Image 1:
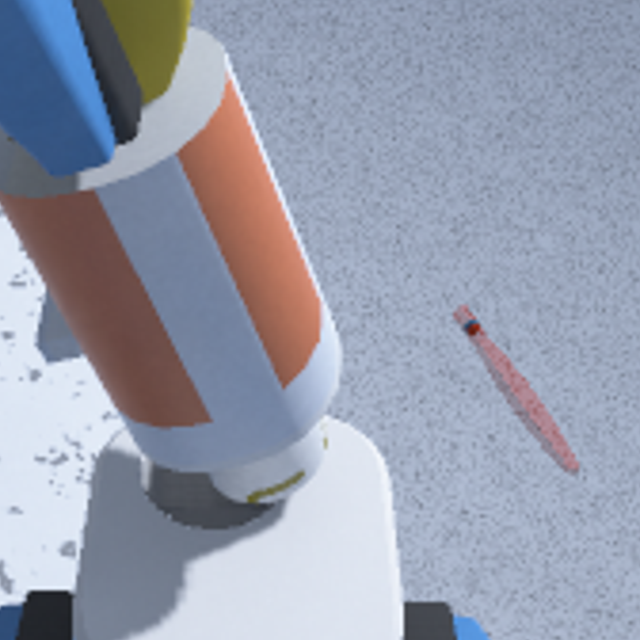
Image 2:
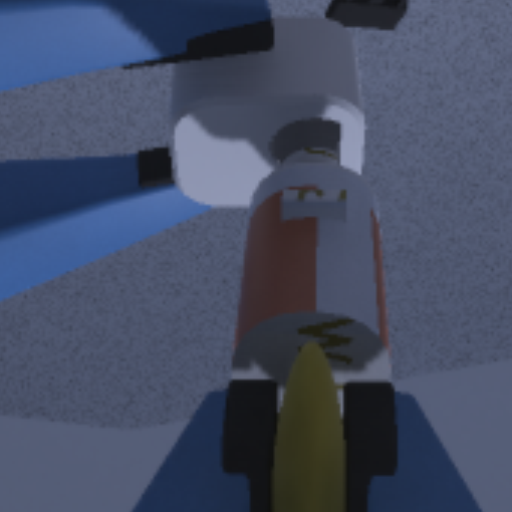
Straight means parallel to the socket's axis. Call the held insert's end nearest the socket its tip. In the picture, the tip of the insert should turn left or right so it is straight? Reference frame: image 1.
left
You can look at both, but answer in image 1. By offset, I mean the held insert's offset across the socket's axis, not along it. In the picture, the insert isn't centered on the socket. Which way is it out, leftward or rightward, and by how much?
Rightward, 5 mm
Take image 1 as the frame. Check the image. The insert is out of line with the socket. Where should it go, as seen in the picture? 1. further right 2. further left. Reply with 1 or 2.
2
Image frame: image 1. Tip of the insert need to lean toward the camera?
Yes
